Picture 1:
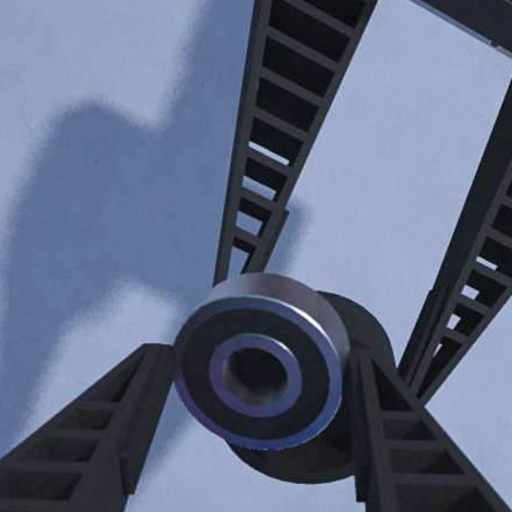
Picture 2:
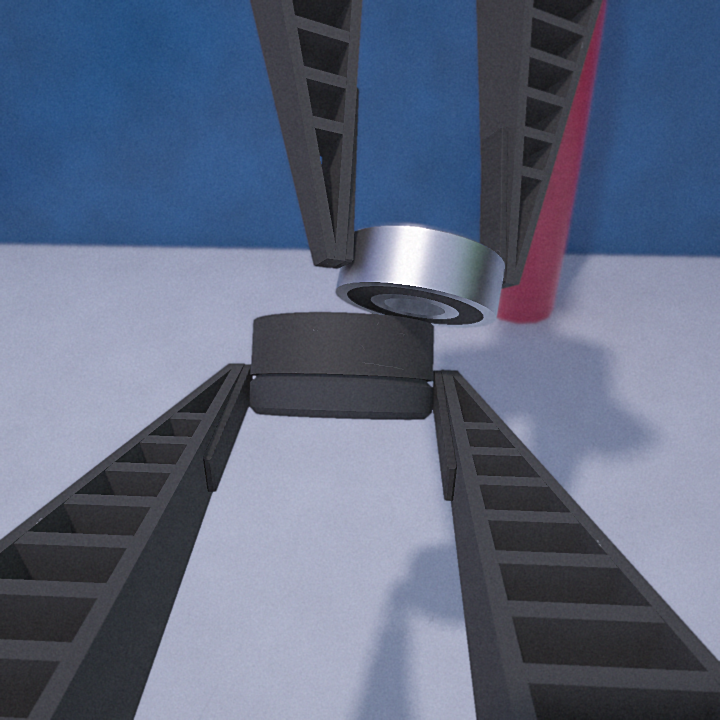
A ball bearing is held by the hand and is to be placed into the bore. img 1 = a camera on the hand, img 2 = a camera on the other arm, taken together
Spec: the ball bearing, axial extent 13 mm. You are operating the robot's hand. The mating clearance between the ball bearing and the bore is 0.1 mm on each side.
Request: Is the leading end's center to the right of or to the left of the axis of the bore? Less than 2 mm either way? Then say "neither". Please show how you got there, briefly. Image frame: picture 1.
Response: Leading end at [267, 350], bore at [308, 411]
Gap along the axis ≈ 3.3 mm
Pushed straight in, it lands at [268, 343]
Its miss has a component of 44.3 px left
Scale that way ≈ 4.04 px/mm
Offset = 44.3 / 4.04 = 11.0 mm
=> left

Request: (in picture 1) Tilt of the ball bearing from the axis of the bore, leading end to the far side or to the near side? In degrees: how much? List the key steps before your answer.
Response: Leading end at [267, 350]
10 mm back along its center line: [257, 370]
If it were straight, that would be at [264, 371]
The difference has a component of 0.5 px to the near side
At about 3.81 px/mm, that's 0.5 / 3.81 = 0.1 mm
Its rear end leans asin(0.1 / 10) = 1° that way, so its leading end points to the far side
=> 1 deg to the far side

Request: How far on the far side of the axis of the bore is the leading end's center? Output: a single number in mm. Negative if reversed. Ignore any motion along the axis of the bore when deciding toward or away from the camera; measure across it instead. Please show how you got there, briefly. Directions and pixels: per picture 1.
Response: Picture 1: leading end at [267, 350], bore at [308, 411]
Picture 2: leading end at [414, 307], bore at [344, 325]
Let g be the gap along the axis, d the offset away from picture 1's camera, and s the offset to the right in picture 1
s ≈ -11.0 mm
In picture 1 it looks -14.4 mm out along the axis: 0.57 g + 0.82 d + 0.05 s = -14.4
In picture 2 it looks 5.2 mm out along the axis: 0.99 g - 0.12 d + 0.04 s = 5.2
Solving: g = 3.4 mm, d = -19.2 mm
=> -19.2

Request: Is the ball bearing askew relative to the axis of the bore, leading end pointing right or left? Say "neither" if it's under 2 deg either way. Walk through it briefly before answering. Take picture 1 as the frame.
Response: Leading end at [267, 350]
10 mm back along its center line: [257, 370]
If it were straight, that would be at [264, 371]
The difference has a component of 7.2 px left
At about 4.46 px/mm, that's 7.2 / 4.46 = 1.6 mm
Its rear end leans asin(1.6 / 10) = 9° that way, so its leading end points right
=> right
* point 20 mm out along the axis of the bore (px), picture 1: [308, 461]
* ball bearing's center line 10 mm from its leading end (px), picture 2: [421, 267]
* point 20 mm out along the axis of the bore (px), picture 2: [346, 251]
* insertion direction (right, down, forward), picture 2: [-0.03, 1.00, -0.07]
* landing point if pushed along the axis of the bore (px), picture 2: [414, 320]
